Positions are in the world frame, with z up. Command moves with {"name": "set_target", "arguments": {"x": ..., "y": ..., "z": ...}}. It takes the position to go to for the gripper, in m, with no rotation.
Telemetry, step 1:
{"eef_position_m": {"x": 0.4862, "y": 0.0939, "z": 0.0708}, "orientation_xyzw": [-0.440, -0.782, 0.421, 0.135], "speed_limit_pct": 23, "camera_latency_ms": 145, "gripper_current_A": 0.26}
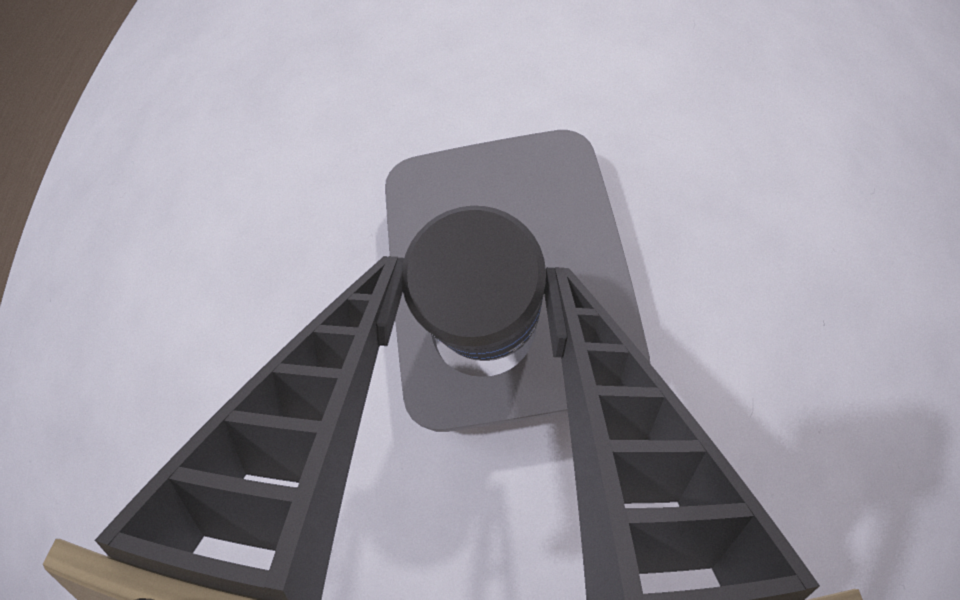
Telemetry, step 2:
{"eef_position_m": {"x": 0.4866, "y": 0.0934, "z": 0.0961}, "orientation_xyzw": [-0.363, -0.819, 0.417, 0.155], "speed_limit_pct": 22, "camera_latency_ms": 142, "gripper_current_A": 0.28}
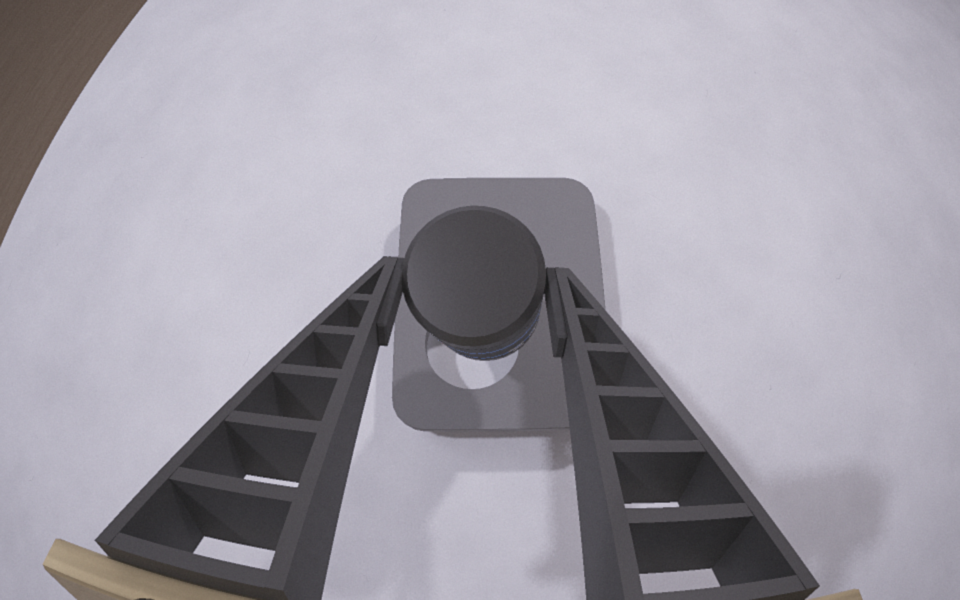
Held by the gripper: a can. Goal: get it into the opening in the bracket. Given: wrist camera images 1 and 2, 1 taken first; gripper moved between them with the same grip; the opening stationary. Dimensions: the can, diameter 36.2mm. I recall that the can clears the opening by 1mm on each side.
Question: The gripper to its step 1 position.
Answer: {"name": "set_target", "arguments": {"x": 0.4862, "y": 0.0939, "z": 0.0708}}
